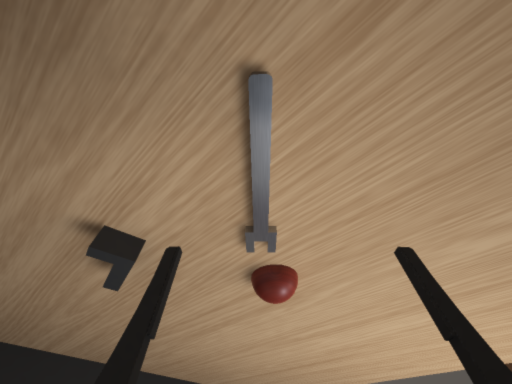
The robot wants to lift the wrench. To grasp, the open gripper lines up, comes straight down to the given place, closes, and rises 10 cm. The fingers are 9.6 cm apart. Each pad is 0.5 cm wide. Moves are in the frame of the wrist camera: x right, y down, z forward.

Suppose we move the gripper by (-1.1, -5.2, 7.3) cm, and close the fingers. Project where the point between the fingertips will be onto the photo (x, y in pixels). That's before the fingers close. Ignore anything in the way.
(260, 159)

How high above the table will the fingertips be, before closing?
0.5 cm

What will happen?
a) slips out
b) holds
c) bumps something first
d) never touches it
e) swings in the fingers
b
